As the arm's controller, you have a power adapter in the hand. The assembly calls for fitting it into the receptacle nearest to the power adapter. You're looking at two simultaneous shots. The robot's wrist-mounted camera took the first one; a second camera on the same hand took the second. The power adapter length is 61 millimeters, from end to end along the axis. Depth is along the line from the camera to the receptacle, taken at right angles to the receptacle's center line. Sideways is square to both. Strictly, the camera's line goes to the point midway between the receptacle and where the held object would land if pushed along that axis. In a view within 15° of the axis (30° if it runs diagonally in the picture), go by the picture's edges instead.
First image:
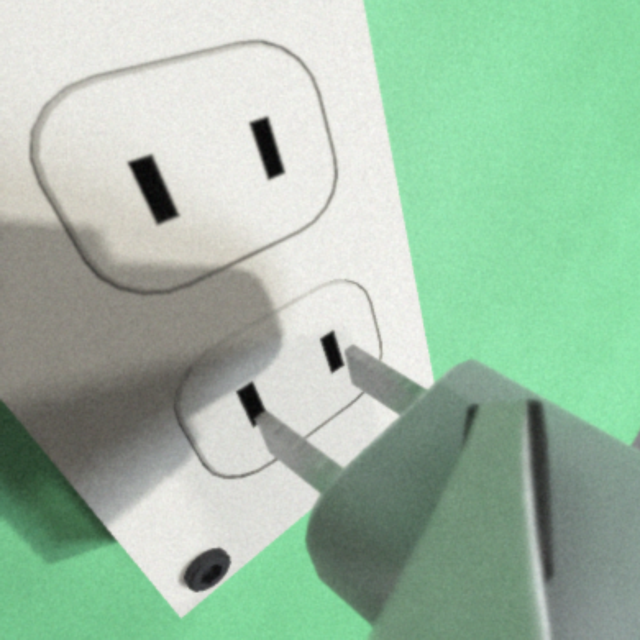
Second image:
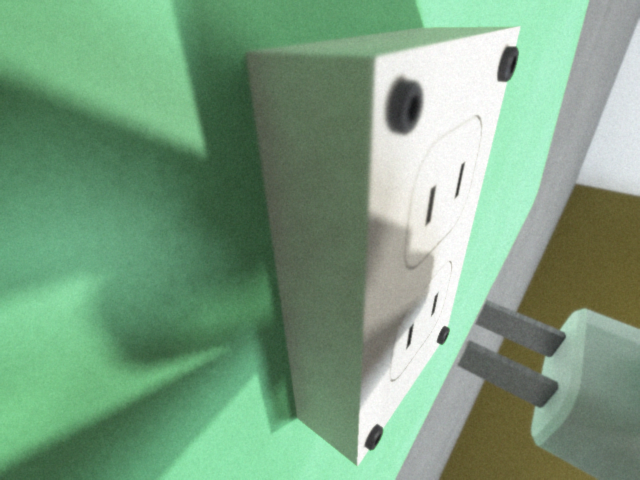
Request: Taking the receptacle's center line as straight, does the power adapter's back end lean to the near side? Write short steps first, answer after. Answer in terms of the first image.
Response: If it were straight, the power adapter would be seen about 46° from end-on
It's seen about 53° from end-on
Its back end leans 53 - 46 = 7° to the far side, so its tip points to the near side
Final answer: No
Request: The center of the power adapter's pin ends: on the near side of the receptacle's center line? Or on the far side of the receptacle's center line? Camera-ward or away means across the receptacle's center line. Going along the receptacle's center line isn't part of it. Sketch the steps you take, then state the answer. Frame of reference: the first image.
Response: The first image: tip at (310, 394), receptacle at (294, 377)
The second image: tip at (470, 330), receptacle at (422, 319)
Let g be the gap along the axis, d the offset away from the first image's camera, and s the offset downward in the first image
s ≈ 0.4 mm
In the first image it looks 2.8 mm out along the axis: 0.7 g + 0.72 d = 2.8
In the second image it looks 9.0 mm out along the axis: 0.97 g + 0.21 d - 0.09 s = 9.0
Solving: g = 10.7 mm, d = -6.5 mm
Final answer: Near side
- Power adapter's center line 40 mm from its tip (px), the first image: (598, 596)
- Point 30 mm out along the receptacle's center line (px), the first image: (442, 494)
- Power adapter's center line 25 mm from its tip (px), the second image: (618, 399)
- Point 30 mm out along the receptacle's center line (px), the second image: (573, 391)
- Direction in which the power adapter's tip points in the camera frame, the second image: [-0.83, -0.37, 0.42]
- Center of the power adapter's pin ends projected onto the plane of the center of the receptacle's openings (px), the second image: (420, 307)
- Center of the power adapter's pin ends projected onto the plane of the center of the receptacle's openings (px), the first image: (264, 357)
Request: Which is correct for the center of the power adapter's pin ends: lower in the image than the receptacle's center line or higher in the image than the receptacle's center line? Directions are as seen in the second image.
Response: Higher
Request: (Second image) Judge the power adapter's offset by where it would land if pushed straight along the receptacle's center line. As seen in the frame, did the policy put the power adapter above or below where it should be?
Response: Above
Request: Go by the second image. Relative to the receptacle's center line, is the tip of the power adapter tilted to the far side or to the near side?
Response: Near side
